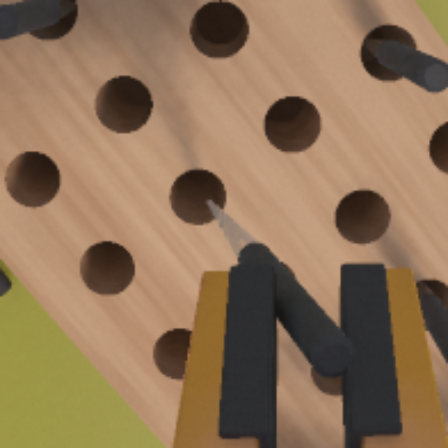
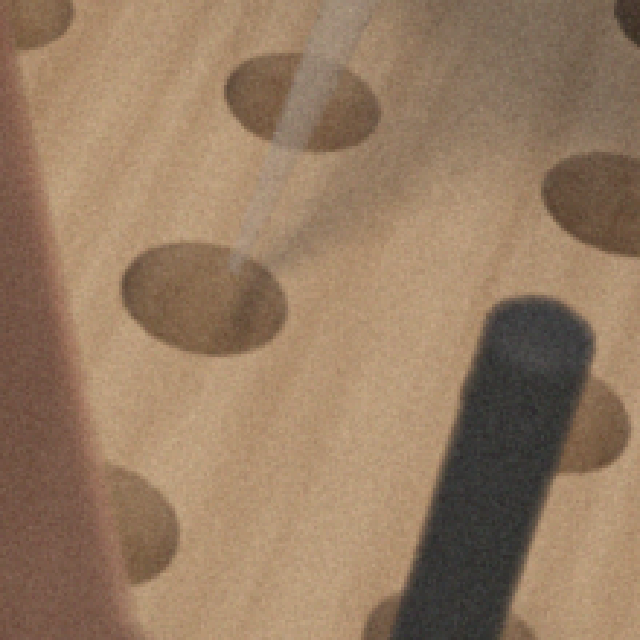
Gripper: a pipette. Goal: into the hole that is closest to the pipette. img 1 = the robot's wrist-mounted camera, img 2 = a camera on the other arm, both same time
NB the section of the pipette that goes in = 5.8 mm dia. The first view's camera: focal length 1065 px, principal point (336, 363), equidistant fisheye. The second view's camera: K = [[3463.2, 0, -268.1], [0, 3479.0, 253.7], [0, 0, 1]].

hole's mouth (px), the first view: (197, 197)
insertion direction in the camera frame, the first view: [-0.11, -0.35, 0.93]
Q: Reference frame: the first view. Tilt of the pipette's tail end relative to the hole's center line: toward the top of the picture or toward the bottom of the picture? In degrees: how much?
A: 1 degree up
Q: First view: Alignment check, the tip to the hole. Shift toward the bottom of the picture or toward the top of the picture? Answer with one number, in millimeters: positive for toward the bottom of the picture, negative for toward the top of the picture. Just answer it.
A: -0.1
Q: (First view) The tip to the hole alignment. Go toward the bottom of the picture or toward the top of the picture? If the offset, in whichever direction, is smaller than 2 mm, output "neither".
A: neither
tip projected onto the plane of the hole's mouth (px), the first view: (209, 197)
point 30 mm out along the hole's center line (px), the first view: (195, 226)
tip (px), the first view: (209, 202)
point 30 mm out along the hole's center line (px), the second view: (270, 4)
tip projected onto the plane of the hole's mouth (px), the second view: (222, 319)
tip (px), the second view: (234, 267)
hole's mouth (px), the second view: (204, 297)
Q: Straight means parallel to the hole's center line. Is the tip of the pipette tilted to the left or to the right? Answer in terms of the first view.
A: The tip is tilted to the left.
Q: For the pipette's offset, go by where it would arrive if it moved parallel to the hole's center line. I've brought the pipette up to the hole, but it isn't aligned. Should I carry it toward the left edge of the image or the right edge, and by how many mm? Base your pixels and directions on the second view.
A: The left edge, 1.9 mm
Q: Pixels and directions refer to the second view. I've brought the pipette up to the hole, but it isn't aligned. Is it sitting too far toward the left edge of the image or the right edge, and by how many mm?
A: The right edge, 1.9 mm
